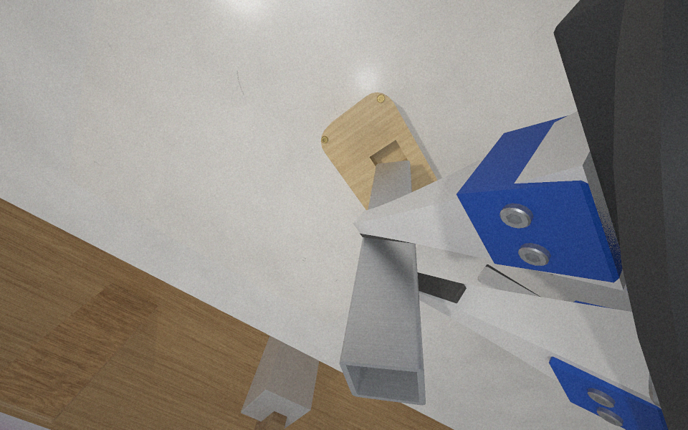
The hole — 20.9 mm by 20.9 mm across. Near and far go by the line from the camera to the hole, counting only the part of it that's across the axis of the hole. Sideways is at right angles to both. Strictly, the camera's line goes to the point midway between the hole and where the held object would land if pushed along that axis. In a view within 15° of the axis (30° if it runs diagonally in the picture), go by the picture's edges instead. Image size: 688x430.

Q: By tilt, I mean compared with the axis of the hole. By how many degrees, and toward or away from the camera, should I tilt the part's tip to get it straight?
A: 6 degrees, away from the camera.
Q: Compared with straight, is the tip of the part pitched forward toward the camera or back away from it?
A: The tip is pitched forward toward the camera.
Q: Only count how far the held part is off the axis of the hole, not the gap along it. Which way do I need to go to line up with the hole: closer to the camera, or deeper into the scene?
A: Closer to the camera.
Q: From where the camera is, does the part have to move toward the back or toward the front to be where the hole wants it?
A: front
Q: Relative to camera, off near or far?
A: Far
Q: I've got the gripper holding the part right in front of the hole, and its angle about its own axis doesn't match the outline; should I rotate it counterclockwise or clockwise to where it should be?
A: Rotate it 25° counterclockwise.
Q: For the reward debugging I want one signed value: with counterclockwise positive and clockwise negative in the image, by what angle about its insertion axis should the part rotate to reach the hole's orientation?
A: 25°
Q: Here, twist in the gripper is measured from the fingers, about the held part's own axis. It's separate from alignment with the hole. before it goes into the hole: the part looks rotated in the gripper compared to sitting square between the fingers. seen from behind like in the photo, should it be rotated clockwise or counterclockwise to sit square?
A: counterclockwise
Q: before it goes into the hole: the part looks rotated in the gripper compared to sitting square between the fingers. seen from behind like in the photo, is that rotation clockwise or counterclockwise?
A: clockwise
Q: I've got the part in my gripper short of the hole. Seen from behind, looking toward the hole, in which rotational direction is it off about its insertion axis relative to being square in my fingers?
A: Clockwise
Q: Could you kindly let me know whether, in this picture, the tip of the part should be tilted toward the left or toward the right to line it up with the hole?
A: The tip should be tilted toward the left.
